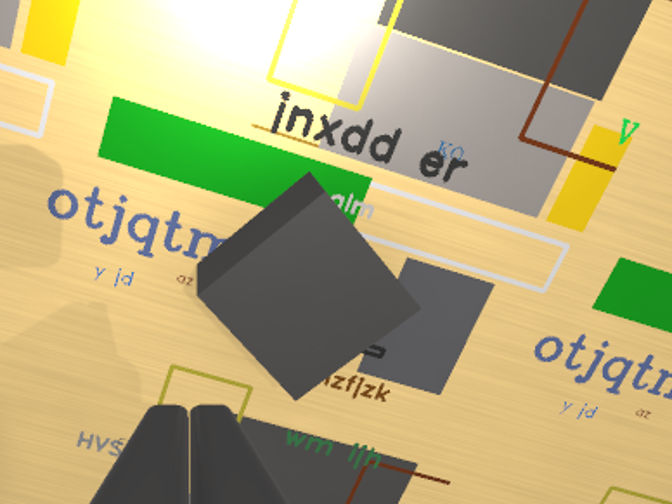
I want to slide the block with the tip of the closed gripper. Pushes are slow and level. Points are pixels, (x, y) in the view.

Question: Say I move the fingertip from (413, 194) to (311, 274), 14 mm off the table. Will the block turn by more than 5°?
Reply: No

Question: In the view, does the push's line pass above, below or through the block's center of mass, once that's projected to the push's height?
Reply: Through it

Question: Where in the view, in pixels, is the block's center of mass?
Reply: (302, 285)

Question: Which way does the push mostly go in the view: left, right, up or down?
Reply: left
